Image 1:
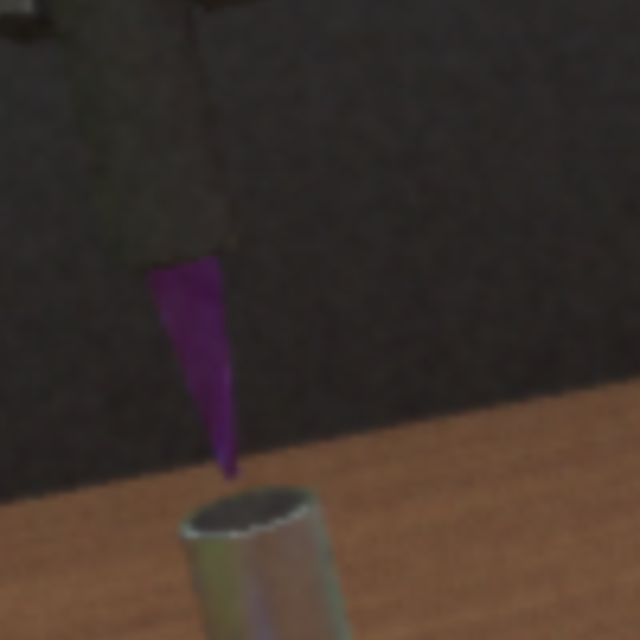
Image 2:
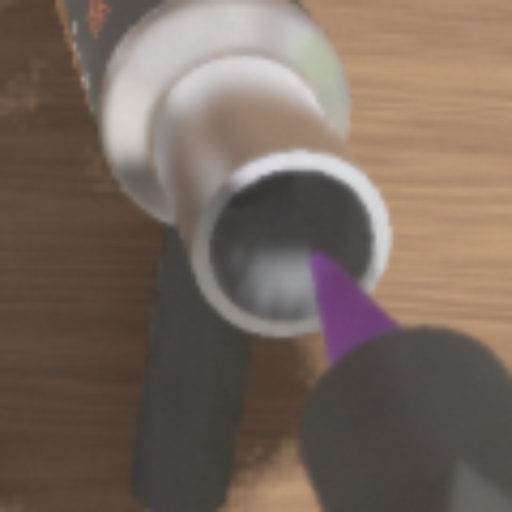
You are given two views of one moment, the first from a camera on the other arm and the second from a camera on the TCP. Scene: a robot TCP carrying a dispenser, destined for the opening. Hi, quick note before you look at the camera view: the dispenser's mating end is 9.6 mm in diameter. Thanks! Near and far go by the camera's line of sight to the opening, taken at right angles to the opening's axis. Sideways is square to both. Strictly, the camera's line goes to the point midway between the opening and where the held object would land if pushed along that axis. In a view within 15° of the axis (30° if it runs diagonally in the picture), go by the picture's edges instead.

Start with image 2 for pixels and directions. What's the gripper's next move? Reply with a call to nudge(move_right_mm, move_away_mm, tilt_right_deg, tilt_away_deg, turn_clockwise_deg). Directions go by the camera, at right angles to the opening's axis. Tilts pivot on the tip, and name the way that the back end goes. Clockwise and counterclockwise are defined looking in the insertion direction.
nudge(-1.5, -0.1, 0, 0, 0)
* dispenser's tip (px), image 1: (232, 476)
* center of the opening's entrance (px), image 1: (248, 511)
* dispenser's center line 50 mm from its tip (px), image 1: (141, 96)
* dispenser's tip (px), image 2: (319, 262)
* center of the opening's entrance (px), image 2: (292, 246)
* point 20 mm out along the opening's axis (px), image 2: (340, 341)
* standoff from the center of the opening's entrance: 5.4 mm
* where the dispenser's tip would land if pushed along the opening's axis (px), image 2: (307, 239)
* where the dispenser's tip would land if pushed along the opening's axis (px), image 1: (241, 515)
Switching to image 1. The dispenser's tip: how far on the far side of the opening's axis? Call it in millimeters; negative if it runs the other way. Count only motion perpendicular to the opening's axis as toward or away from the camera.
-1.1
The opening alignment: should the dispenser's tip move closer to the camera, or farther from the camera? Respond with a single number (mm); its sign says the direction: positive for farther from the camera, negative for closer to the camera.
1.1
